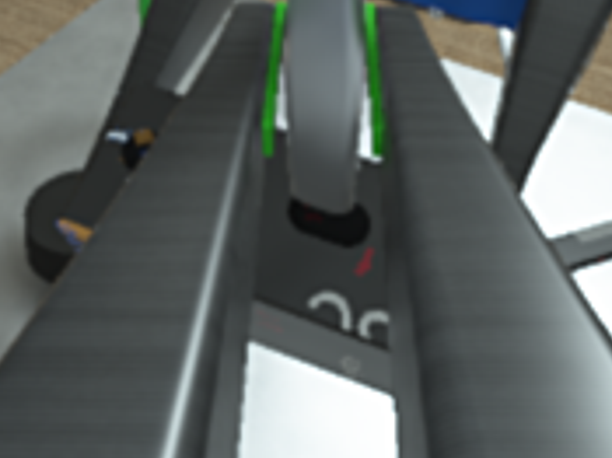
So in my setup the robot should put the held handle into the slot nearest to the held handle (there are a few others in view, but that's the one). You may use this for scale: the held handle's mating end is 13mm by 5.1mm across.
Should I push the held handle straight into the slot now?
Yes. It's lined up and straight, so slide it straight in.

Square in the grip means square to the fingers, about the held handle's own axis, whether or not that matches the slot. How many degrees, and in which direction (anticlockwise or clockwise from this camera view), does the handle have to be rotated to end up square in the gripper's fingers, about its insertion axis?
19°, anticlockwise

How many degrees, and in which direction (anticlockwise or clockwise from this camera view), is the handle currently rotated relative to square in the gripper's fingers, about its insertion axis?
19°, clockwise
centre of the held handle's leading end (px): (321, 201)
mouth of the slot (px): (328, 217)
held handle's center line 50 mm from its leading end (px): (324, 80)
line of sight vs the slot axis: 19 deg
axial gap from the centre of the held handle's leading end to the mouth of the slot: 5 mm
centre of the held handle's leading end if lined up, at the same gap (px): (329, 208)
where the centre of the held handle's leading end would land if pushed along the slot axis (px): (321, 210)
